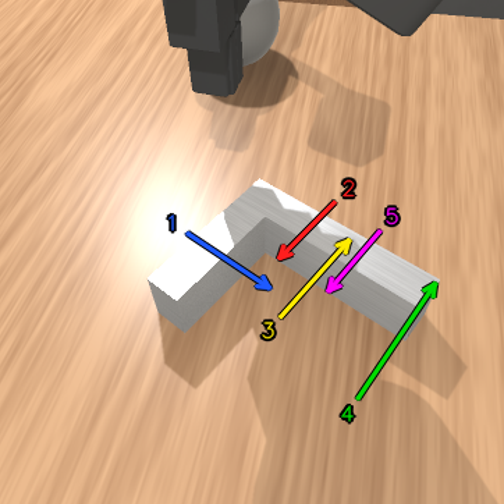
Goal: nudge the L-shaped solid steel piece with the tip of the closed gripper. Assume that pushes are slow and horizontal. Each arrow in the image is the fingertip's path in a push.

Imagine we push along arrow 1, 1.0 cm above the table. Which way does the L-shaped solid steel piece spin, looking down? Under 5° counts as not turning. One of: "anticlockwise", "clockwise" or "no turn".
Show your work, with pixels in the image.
The push goes from [187, 233] to [269, 287].
In the image, it goes mostly right.
The center of mass is at [284, 258]. Projected to the push's height, it's at [284, 264].
The push's line passes below the center of mass.
Pushing right, below the center of mass, turns it counterclockwise.
Answer: anticlockwise
